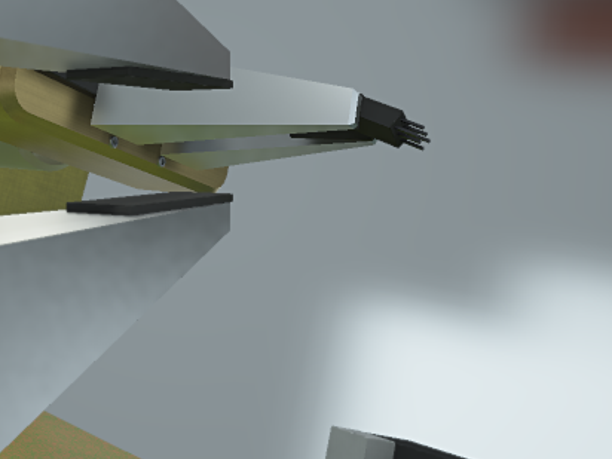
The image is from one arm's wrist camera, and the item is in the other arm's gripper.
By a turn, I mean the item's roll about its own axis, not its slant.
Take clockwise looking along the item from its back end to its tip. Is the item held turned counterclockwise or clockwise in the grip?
Counterclockwise
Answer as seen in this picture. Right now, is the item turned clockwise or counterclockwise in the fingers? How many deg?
21° clockwise
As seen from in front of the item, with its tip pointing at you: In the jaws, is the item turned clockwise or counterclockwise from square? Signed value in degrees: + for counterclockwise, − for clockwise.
-21
